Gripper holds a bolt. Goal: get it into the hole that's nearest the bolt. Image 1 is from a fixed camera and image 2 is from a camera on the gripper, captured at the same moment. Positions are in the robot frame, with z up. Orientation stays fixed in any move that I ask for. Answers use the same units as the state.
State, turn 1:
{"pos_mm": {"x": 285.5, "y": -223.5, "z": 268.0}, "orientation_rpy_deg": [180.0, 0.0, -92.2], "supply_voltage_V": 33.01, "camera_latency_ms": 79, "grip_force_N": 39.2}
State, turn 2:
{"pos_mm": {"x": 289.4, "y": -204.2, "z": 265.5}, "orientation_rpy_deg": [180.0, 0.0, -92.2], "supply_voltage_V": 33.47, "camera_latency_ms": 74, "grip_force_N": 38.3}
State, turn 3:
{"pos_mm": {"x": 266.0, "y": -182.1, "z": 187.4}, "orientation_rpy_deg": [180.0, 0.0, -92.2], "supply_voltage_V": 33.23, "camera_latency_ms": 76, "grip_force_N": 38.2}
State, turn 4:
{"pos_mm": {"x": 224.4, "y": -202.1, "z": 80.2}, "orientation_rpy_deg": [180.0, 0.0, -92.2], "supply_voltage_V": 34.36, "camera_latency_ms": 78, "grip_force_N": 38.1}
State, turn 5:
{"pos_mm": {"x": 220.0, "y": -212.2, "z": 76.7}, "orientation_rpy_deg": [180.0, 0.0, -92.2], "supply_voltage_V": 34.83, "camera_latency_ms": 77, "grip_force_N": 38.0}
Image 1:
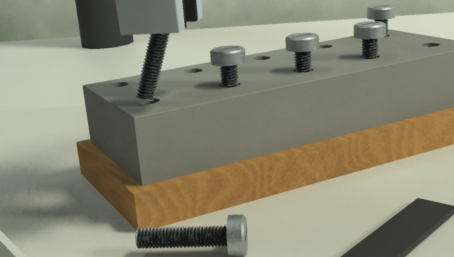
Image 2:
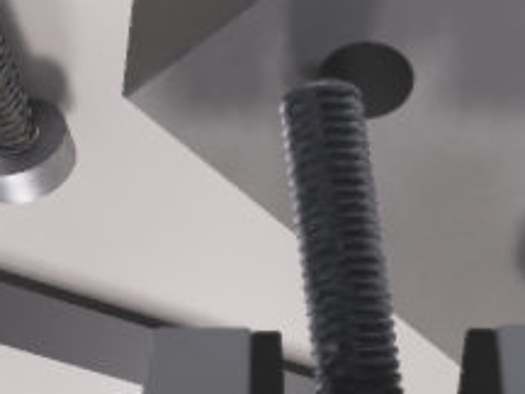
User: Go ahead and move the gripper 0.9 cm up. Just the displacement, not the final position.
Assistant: {"x": 0.0, "y": 0.0, "z": 9.0}
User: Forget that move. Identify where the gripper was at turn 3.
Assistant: {"x": 266.0, "y": -182.1, "z": 187.4}
